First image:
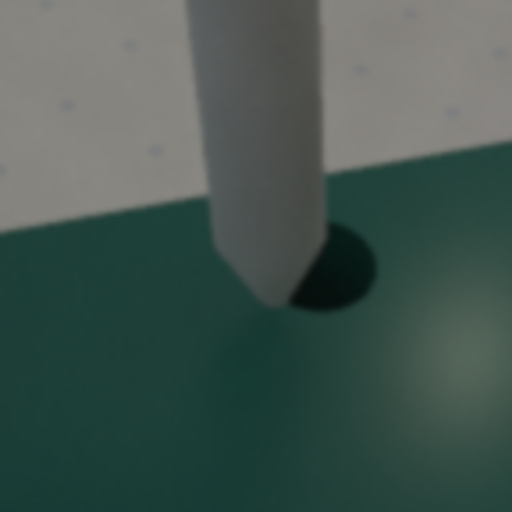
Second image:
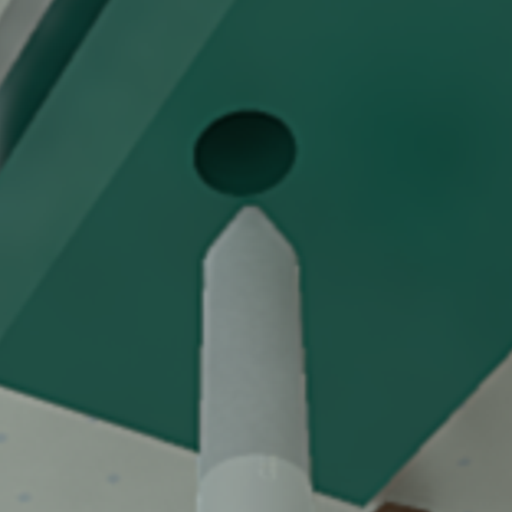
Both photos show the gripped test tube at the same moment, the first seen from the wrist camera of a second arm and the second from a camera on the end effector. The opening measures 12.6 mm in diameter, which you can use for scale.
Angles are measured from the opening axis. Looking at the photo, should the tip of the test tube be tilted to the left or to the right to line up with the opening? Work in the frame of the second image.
To the left.

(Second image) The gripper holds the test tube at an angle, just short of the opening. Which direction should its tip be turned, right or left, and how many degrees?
Left, 7.0 degrees

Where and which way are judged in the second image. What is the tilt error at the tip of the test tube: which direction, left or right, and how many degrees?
Right, 7.0°

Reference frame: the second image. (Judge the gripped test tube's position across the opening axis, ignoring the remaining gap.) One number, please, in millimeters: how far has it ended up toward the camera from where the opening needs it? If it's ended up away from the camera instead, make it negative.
-7.6 mm

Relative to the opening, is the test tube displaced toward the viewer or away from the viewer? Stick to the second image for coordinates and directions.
Away from the viewer

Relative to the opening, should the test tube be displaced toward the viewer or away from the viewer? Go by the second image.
Toward the viewer
